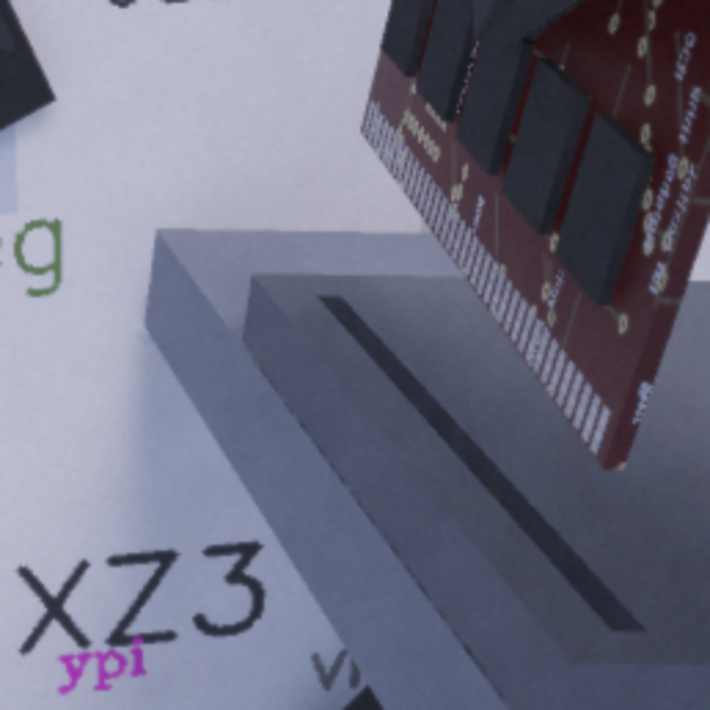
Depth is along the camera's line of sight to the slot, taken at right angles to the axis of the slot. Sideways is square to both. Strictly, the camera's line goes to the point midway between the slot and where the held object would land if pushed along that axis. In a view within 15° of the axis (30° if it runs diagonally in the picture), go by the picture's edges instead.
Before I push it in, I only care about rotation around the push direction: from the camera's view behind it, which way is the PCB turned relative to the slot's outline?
Clockwise
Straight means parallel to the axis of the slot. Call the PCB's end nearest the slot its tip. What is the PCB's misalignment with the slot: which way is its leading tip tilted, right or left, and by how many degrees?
Left, 4 degrees
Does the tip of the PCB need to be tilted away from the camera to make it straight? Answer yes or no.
no
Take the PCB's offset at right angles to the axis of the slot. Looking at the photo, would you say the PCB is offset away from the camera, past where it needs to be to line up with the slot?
Yes
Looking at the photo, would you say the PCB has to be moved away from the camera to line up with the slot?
No
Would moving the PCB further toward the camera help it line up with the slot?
Yes
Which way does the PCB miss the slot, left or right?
left
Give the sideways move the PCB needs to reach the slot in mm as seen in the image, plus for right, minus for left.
+1.4 mm
